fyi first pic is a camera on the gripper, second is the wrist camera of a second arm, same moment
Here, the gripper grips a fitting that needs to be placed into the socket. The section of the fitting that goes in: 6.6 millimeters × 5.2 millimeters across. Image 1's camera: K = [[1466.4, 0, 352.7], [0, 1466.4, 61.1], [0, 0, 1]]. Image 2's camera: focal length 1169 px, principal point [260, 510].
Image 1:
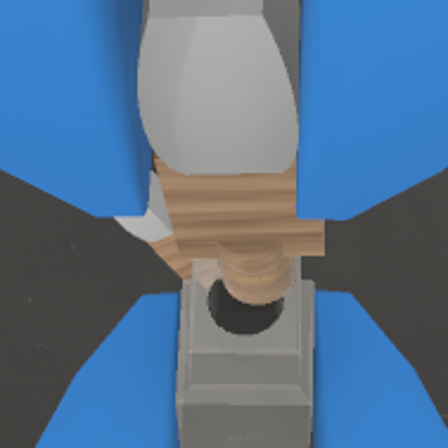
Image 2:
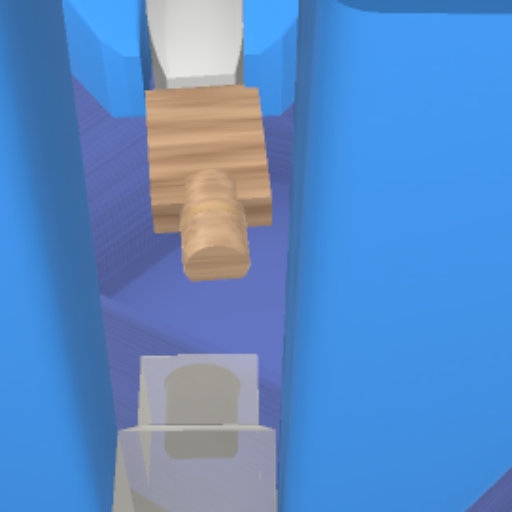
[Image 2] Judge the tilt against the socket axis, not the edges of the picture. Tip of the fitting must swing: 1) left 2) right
1

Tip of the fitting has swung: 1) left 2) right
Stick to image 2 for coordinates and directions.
2

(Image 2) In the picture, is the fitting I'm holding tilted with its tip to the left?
No

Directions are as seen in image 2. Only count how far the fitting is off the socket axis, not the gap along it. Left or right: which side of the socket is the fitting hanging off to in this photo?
right

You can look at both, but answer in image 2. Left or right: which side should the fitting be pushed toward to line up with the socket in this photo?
left

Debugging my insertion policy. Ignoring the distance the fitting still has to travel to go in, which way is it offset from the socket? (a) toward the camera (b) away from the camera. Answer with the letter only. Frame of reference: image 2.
a

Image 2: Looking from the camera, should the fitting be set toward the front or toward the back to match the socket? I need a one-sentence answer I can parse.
It should be set toward the back.
